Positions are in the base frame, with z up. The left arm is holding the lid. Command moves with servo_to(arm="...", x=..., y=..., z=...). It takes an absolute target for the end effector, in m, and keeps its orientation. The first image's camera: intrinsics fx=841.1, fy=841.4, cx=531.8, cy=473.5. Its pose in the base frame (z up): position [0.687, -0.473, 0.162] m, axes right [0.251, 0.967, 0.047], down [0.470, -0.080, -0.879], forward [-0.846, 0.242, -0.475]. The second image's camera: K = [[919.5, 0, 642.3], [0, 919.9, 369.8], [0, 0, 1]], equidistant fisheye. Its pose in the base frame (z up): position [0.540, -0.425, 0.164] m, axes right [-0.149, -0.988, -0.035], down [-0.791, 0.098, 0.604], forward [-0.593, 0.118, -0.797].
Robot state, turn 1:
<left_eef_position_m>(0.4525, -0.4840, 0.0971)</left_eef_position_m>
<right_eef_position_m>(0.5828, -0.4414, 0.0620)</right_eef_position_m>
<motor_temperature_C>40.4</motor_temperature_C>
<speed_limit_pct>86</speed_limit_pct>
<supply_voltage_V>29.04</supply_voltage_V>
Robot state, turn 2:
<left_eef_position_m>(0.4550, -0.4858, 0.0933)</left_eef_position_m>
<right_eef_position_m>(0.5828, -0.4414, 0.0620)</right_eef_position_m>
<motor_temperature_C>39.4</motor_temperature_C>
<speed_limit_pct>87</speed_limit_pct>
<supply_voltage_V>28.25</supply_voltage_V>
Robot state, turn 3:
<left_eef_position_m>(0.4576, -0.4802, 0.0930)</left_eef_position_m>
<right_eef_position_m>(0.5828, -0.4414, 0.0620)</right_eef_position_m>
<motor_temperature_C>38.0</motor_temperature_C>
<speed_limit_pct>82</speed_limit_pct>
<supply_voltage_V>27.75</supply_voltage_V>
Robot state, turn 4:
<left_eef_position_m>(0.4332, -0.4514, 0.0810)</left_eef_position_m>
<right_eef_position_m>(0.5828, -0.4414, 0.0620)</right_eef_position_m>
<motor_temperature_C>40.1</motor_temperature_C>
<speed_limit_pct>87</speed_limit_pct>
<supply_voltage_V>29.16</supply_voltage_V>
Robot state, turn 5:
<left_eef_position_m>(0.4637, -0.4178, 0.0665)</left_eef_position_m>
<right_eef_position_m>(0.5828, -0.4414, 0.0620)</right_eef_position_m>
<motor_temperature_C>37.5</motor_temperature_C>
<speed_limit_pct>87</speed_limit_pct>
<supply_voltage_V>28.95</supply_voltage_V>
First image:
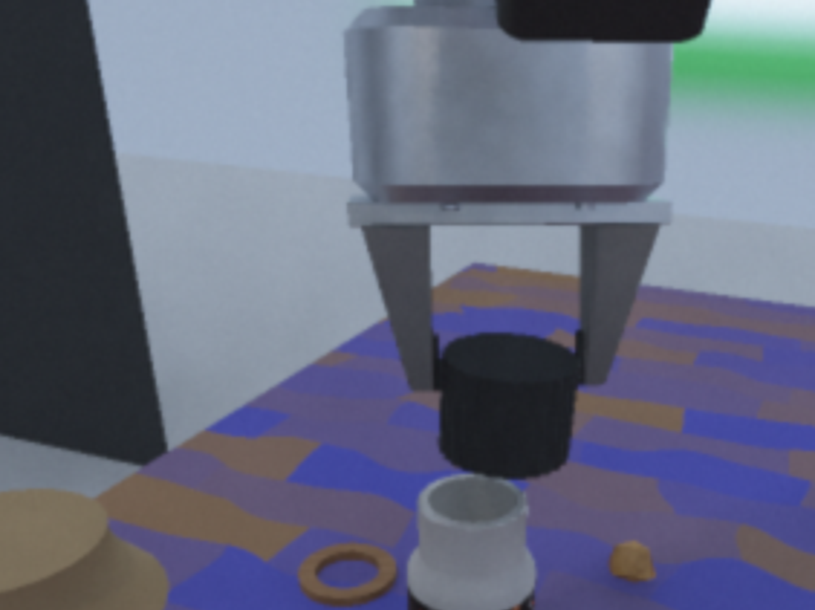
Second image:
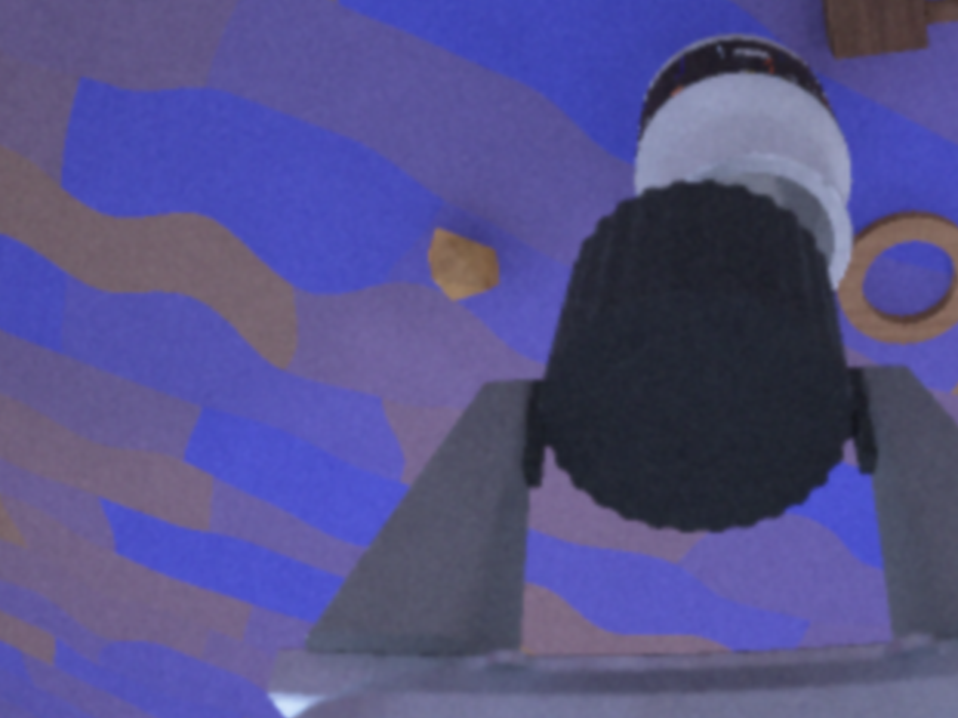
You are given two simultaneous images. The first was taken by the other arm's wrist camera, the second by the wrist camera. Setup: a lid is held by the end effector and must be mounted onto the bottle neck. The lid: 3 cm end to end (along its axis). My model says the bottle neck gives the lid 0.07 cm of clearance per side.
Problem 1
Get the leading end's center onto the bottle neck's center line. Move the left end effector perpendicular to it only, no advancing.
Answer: servo_to(arm="left", x=0.4609, y=-0.4267, z=0.0665)
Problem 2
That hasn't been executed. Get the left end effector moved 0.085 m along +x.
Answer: servo_to(arm="left", x=0.5487, y=-0.4178, z=0.0665)
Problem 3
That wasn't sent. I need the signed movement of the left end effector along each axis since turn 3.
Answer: (0.0061, 0.0624, -0.0265)
